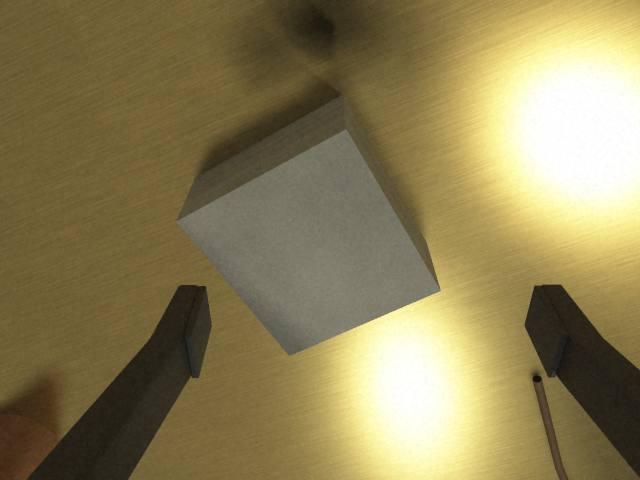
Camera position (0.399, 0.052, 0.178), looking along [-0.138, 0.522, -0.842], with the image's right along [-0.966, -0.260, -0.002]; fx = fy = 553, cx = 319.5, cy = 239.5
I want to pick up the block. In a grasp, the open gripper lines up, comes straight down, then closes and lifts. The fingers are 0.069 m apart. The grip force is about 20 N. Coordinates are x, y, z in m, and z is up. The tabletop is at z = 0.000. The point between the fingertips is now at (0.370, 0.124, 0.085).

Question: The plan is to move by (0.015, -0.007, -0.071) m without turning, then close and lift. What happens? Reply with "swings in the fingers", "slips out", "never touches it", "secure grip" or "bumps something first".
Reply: slips out

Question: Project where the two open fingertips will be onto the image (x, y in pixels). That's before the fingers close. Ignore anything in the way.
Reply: (203, 133) and (423, 132)

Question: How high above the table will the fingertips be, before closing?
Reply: 0.014 m
